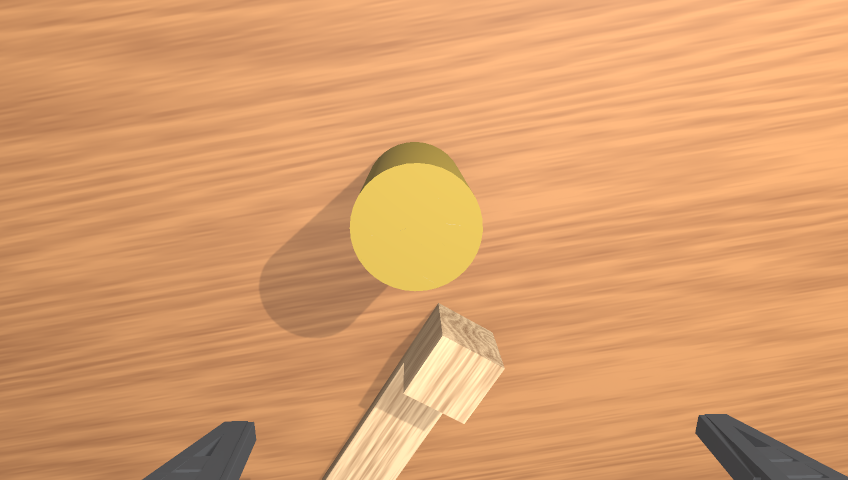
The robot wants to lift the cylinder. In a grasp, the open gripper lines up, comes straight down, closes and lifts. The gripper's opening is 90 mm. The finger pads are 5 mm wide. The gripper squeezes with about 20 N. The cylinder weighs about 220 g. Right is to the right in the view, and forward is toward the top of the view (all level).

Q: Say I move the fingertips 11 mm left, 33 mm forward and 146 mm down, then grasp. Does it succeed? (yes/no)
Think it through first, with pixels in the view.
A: Open fingertips: (319, 161) and (512, 161)
Their height above the table: 69 mm
Way in: clear.
The fingers overlap it by 18 mm from their tips.
They meet a corner or a slope.
That's too steep for friction to hold.
Answer: no
